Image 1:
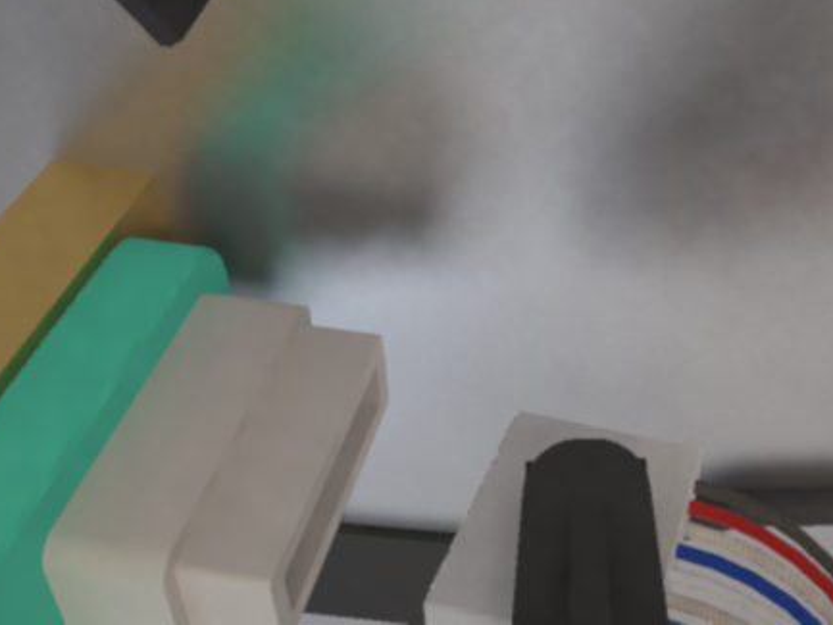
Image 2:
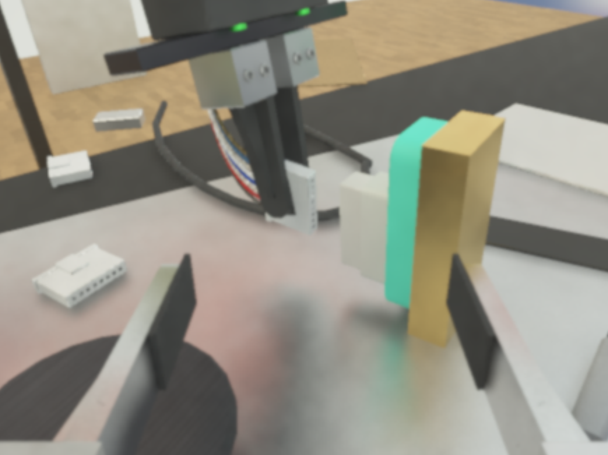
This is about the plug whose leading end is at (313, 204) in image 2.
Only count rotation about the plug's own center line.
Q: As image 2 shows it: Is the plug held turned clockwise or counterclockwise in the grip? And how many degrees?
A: Counterclockwise, 9 degrees
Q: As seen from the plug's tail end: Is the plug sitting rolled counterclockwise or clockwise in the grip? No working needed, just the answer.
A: Clockwise
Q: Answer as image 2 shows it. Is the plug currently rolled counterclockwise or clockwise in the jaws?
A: Counterclockwise
